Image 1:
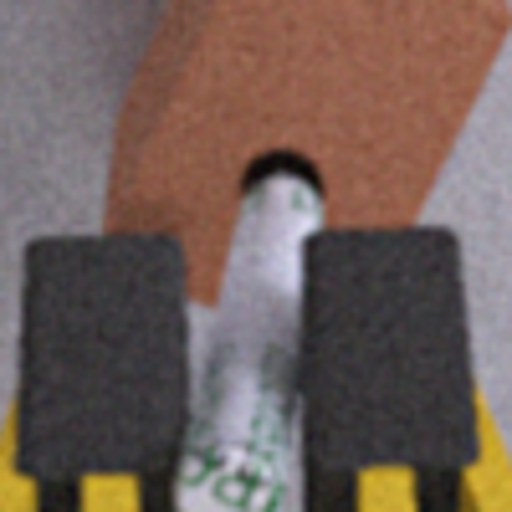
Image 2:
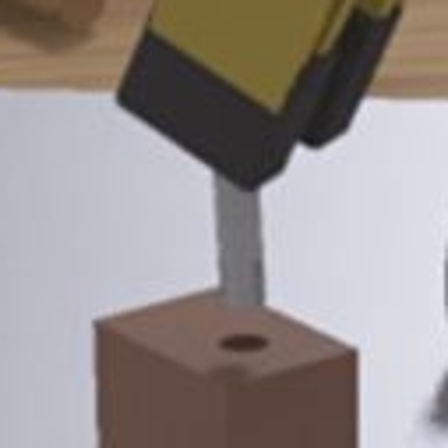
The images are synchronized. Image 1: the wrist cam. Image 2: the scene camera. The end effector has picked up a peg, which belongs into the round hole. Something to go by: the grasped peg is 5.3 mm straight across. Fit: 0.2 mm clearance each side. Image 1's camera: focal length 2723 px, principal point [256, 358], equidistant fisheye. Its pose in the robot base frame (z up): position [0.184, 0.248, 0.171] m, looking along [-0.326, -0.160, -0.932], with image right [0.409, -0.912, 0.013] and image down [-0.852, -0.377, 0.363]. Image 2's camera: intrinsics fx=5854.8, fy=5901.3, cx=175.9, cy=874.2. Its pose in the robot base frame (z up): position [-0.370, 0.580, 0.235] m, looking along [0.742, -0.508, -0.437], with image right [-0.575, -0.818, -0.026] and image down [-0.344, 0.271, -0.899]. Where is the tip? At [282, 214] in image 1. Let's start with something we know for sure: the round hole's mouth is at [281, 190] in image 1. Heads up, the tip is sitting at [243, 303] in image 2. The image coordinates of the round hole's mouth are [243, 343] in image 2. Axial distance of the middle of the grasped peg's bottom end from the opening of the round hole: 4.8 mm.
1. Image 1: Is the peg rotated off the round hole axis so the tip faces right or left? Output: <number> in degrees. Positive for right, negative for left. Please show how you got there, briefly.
Tip at [282, 214]
30 mm back along its center line: [248, 390]
If it were straight, that would be at [294, 388]
The difference has a component of 45.7 px left
At about 18.48 px/mm, that's 45.7 / 18.48 = 2.5 mm
Its rear end leans asin(2.5 / 30) = 5° that way, so its tip points right
Answer: 5
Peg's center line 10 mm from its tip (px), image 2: [238, 221]
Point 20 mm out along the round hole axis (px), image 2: [240, 173]
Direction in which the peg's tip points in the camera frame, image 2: [0.06, 0.86, 0.50]
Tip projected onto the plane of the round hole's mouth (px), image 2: [244, 343]
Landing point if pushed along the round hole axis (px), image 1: [280, 192]
